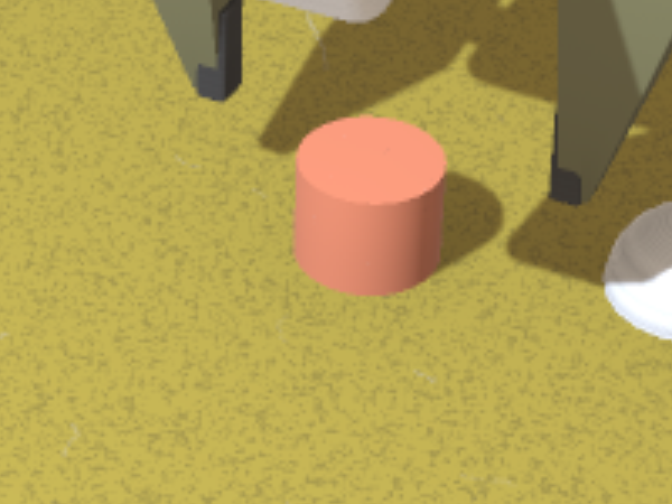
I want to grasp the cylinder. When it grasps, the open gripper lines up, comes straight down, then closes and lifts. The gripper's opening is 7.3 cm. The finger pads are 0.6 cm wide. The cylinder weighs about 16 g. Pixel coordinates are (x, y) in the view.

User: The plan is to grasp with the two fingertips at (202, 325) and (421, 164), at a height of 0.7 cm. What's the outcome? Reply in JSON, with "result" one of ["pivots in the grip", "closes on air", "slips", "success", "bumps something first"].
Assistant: {"result": "success"}
